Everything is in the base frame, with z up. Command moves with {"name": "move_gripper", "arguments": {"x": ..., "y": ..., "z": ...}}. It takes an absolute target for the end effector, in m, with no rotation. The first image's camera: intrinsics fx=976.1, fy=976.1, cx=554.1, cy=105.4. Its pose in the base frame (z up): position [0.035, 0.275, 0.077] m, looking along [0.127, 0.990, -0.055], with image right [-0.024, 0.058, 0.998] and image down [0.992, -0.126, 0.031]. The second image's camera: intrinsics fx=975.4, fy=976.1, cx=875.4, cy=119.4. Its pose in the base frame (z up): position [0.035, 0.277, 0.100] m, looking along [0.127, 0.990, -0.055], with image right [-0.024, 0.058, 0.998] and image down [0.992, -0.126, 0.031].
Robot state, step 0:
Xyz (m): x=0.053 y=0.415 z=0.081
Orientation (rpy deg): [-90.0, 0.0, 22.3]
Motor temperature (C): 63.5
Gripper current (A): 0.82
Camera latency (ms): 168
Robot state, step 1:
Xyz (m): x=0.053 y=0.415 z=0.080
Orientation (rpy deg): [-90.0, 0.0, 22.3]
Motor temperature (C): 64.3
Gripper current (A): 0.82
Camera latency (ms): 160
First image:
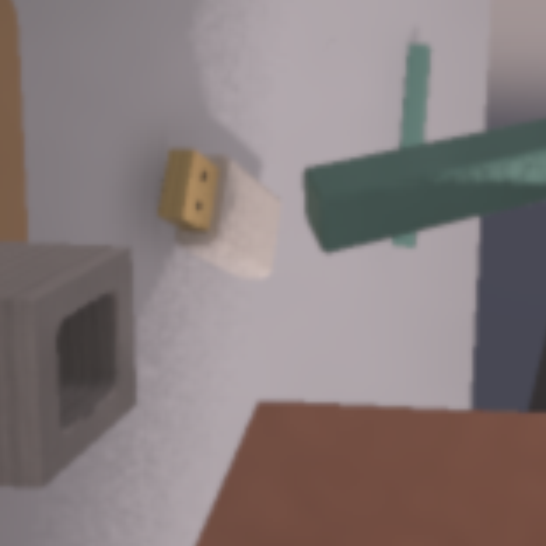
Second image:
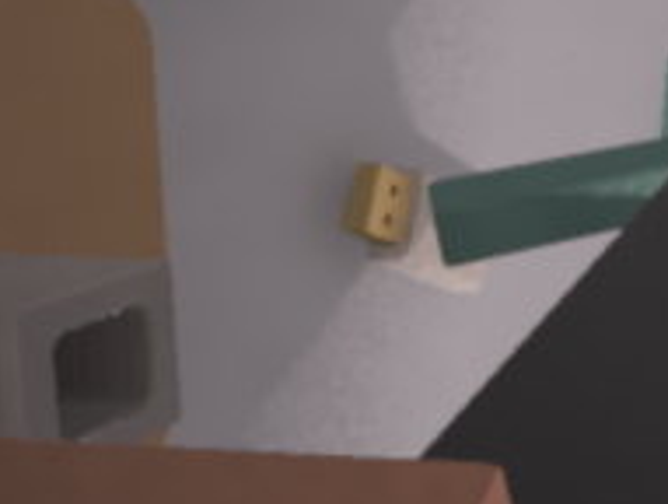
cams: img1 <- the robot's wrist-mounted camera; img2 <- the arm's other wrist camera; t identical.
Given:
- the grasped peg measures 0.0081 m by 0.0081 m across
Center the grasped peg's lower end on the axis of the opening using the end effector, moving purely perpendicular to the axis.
{"name": "move_gripper", "arguments": {"x": 0.055, "y": 0.375, "z": 0.080}}
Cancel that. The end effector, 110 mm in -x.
{"name": "move_gripper", "arguments": {"x": -0.057, "y": 0.415, "z": 0.080}}
